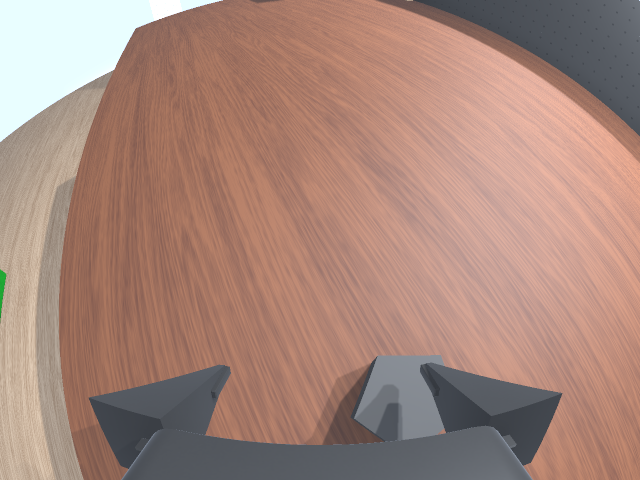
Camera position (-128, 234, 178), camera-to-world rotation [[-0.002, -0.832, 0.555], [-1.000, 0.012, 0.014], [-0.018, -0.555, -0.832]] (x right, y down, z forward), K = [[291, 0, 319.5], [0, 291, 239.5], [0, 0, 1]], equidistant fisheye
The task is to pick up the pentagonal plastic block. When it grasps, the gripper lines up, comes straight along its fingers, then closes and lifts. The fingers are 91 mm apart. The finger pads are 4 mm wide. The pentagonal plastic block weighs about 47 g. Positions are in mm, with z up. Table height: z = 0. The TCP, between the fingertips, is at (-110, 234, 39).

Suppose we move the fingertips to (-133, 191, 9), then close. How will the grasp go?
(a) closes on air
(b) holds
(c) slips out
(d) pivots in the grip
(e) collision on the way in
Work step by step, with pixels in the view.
Open fingertips: (319, 420) and (473, 404)
Their height above the table: 9 mm
Way in: clear.
The fingers overlap it by 21 mm from their tips.
Width at the pads: 56 mm
Once gripped, the pads press on it about 20° from head-on.
Weight: about 47 g
Center of mass: (404, 401)
The pads can hold that.
Answer: b

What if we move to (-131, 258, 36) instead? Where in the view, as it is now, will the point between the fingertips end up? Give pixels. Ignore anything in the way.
(273, 416)

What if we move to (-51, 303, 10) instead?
(219, 285)
